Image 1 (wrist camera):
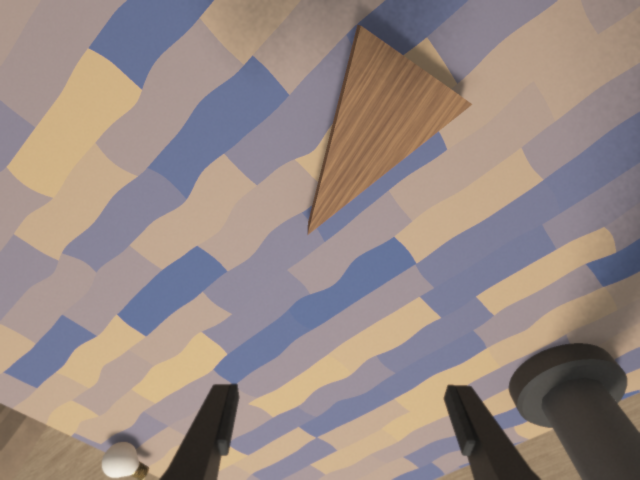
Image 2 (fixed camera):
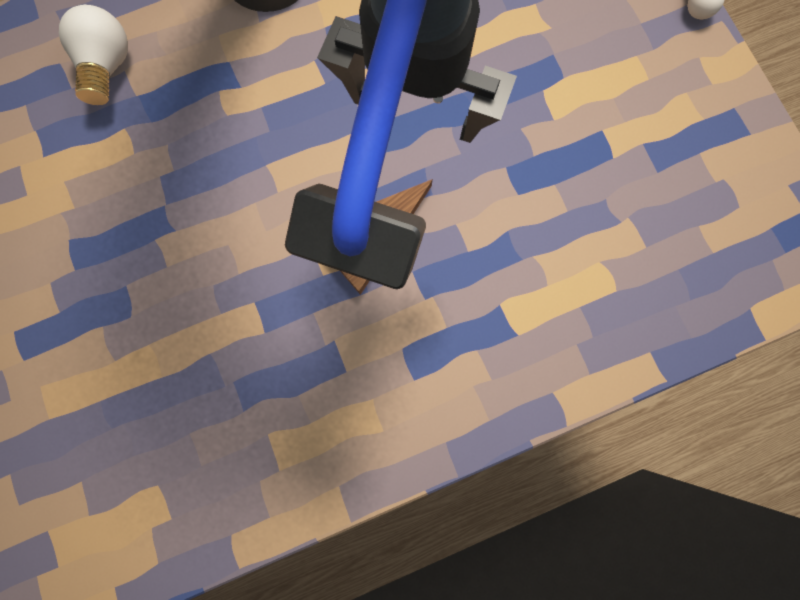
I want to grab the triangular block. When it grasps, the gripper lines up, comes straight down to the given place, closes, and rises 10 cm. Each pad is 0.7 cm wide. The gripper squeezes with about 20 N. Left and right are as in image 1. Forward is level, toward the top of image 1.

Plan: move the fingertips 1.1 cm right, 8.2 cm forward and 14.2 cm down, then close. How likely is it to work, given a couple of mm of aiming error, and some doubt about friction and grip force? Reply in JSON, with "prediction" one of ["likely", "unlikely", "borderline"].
{"prediction": "borderline"}

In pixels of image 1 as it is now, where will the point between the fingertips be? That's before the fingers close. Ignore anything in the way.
(351, 43)

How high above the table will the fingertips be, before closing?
0.8 cm
